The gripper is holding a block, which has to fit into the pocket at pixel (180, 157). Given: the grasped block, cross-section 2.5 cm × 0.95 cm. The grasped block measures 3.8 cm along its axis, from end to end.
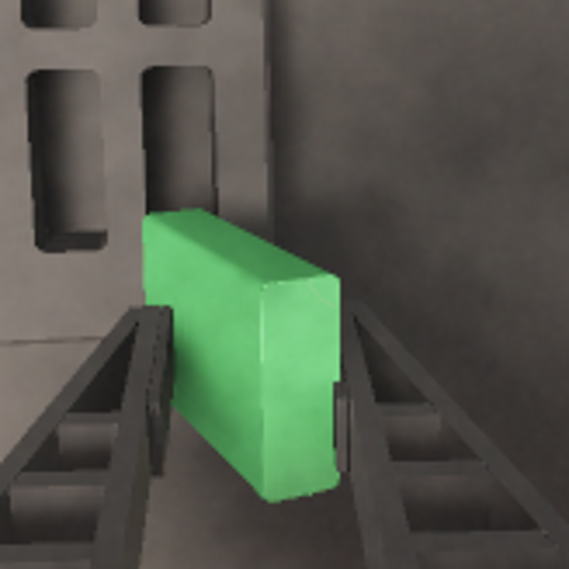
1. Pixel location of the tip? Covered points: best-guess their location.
(177, 297)

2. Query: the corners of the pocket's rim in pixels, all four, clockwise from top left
(139, 67), (213, 64), (219, 245), (147, 248)

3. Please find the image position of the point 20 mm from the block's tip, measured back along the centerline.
(234, 339)

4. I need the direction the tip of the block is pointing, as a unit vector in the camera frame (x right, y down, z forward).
[-0.41, -0.17, 0.90]

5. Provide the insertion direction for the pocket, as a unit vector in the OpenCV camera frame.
[-0.08, -0.16, 0.98]

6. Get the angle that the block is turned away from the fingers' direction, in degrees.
24.4

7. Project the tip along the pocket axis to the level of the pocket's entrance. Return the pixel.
(176, 292)

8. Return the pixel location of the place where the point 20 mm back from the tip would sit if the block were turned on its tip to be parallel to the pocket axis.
(180, 339)

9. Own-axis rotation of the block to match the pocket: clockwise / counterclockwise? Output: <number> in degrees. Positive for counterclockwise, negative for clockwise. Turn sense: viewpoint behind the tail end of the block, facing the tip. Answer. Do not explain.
0.0

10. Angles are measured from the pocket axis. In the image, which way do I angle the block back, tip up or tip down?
Tip down

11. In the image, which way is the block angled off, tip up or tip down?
Tip up

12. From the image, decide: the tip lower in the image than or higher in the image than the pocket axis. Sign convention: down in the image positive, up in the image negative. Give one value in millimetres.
19.5

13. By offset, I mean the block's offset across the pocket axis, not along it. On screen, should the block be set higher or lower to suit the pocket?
higher
